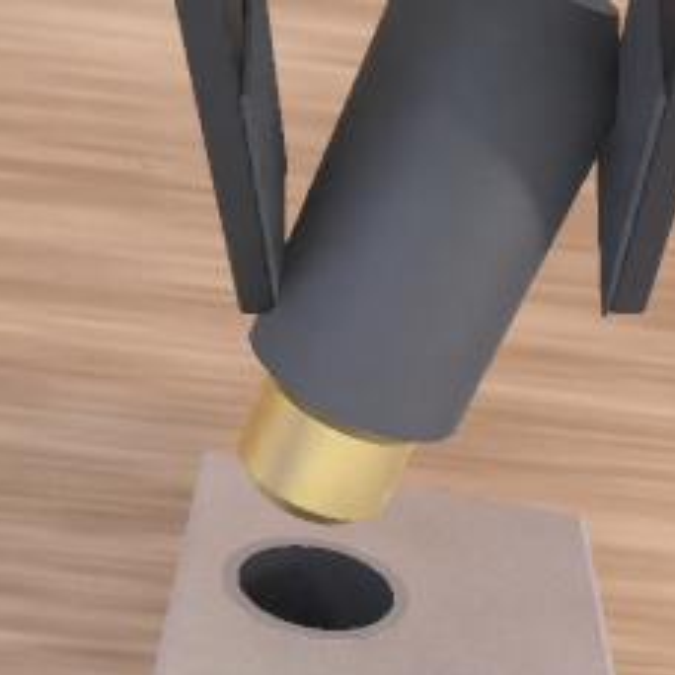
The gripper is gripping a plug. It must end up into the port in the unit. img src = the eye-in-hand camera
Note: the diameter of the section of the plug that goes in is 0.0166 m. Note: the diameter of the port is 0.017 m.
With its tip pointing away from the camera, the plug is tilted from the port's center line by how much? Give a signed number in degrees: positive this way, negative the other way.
-1
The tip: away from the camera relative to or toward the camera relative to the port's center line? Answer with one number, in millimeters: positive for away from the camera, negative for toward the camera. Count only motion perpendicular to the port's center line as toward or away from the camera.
+2.2
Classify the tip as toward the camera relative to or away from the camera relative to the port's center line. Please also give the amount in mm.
Away, 2.2 mm
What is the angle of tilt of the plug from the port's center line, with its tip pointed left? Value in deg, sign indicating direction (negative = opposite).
+13
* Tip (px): [302, 491]
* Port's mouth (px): [316, 586]
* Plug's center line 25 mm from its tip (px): [401, 279]
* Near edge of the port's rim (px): [309, 628]
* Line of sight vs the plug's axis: 64°
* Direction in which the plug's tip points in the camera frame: [-0.41, 0.74, 0.53]
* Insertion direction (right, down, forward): [-0.19, 0.80, 0.57]
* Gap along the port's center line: 9.7 mm
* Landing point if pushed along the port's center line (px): [288, 570]
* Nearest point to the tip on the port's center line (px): [331, 507]
